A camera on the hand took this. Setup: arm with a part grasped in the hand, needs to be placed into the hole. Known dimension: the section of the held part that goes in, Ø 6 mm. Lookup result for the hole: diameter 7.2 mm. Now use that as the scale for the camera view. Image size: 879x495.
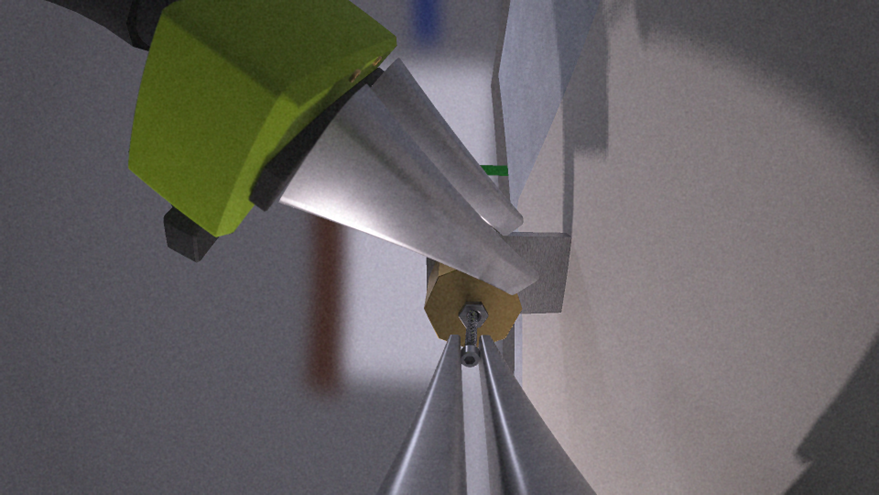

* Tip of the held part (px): (472, 314)
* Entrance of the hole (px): (473, 316)
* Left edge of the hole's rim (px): (467, 317)
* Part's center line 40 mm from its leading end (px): (470, 354)
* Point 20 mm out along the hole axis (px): (475, 334)
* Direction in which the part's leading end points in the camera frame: [0.11, -0.26, 0.96]
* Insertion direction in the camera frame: [0.03, -0.28, 0.96]
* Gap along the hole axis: 0.19 cm
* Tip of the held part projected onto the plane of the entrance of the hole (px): (472, 313)
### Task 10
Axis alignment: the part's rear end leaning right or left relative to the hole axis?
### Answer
Left
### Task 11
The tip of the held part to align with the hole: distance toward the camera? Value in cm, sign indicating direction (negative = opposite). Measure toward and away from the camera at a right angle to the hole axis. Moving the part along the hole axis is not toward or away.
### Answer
-0.23
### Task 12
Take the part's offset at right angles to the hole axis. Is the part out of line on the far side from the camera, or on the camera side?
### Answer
On the camera side, 2.3 mm.
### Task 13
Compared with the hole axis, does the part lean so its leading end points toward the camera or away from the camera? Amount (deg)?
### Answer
Away, 2 deg
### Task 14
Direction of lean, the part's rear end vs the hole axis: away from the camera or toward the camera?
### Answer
Toward
